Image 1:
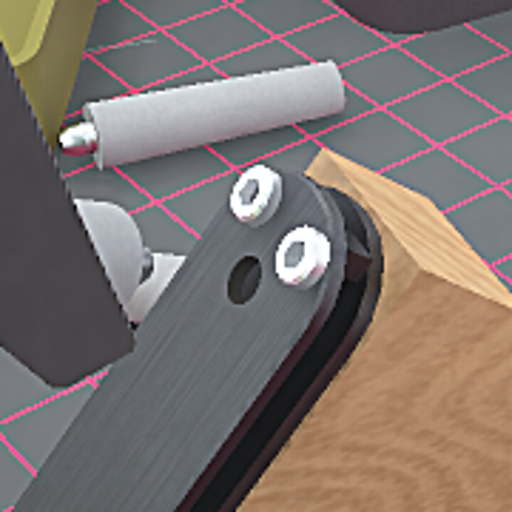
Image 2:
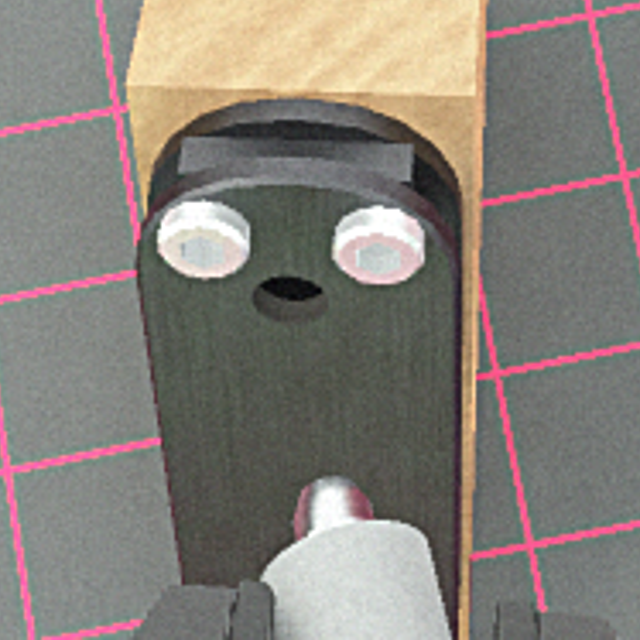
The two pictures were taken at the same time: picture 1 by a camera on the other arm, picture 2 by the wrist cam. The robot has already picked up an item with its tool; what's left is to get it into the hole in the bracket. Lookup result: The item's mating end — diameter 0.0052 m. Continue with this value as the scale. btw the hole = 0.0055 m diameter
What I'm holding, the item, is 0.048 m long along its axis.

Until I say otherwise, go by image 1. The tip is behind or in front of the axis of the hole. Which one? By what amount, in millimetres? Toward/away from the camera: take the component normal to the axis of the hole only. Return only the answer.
in front, 3.2 mm

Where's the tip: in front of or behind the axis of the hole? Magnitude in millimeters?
in front, 3.2 mm

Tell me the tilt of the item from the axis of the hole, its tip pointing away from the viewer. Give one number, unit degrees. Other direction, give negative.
+14

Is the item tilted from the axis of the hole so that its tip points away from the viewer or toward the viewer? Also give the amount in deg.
away, 14°

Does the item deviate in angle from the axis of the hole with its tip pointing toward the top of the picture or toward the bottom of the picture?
up
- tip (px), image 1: (140, 264)
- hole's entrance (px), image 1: (244, 280)
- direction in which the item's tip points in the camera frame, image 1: [0.52, 0.03, 0.85]
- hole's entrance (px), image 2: (290, 300)
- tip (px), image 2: (326, 491)
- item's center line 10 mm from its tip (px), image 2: (361, 634)
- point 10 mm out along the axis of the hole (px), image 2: (275, 421)
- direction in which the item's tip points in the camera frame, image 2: [-0.24, -0.66, 0.71]
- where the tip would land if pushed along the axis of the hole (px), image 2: (344, 309)
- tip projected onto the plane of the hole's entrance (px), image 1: (253, 307)

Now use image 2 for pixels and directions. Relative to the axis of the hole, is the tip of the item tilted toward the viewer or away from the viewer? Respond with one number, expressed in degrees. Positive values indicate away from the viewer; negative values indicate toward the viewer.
-2
